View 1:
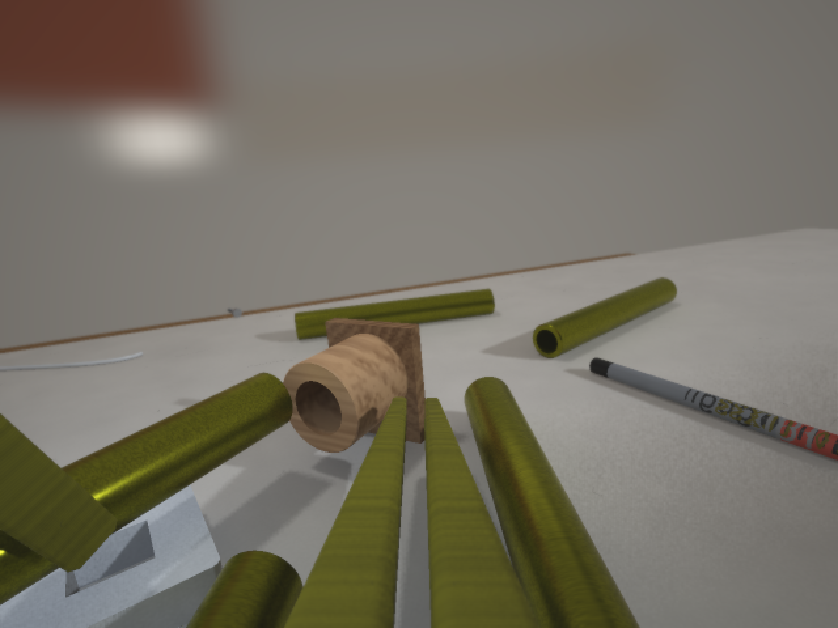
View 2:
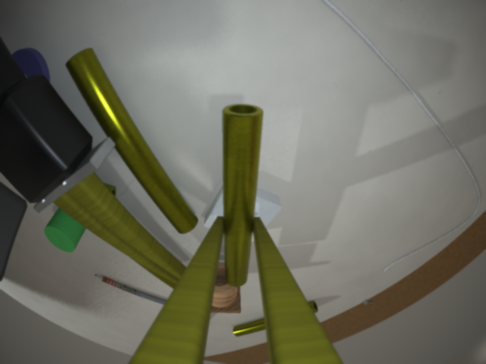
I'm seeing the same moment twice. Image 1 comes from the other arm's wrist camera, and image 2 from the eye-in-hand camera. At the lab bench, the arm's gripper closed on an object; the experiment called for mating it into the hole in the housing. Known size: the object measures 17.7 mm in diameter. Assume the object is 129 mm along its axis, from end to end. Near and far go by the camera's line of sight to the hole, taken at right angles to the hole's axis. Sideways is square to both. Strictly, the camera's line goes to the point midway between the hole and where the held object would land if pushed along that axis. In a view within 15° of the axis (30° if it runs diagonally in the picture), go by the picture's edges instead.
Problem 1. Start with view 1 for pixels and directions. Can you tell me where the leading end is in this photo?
[271, 399]
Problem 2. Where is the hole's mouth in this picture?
[317, 408]
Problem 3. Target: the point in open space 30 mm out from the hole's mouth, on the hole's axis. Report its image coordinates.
[238, 460]
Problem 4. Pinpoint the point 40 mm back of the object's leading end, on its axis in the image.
[144, 469]
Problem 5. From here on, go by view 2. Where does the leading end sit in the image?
[236, 277]
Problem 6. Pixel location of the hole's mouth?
[219, 276]
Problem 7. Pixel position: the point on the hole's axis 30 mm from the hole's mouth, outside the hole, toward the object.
[217, 255]
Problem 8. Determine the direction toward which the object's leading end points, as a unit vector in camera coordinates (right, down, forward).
[-0.03, 0.83, 0.56]
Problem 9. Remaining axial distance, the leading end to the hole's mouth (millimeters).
5.2 mm
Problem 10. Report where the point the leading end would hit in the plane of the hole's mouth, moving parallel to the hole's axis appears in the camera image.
[236, 280]
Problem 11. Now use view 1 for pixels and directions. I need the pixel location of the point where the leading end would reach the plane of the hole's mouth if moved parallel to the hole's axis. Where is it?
[283, 392]
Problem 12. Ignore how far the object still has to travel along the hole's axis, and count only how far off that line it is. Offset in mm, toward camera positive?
-10.1 mm
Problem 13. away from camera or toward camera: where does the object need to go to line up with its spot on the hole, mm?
toward camera, 10.1 mm
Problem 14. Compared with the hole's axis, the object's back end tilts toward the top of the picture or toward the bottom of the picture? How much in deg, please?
0 deg
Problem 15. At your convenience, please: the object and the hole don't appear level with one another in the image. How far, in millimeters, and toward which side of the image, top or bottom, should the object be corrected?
Toward the bottom, 9.8 mm
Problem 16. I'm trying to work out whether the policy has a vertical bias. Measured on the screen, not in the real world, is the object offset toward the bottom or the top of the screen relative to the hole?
Top
